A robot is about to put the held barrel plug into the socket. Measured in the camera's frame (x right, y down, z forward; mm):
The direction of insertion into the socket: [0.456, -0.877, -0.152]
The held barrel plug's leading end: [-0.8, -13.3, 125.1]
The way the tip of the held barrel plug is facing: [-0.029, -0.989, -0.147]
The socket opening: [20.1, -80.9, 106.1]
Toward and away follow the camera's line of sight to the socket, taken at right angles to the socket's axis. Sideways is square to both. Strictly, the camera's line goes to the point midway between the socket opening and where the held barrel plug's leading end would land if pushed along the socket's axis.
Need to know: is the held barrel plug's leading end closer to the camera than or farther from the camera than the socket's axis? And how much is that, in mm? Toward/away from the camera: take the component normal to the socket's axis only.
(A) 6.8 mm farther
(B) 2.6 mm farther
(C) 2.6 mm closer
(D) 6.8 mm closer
A

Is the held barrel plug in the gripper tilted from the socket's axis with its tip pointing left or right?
Left

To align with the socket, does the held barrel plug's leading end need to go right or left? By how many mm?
13.4 mm left

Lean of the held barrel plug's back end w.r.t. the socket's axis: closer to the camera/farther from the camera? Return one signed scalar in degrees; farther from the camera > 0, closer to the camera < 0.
-2
